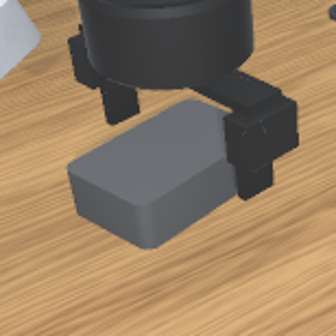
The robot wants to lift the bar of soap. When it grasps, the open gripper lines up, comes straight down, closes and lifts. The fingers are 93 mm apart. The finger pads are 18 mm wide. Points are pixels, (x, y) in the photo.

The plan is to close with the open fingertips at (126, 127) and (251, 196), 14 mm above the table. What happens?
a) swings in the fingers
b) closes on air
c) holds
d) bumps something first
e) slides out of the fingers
c
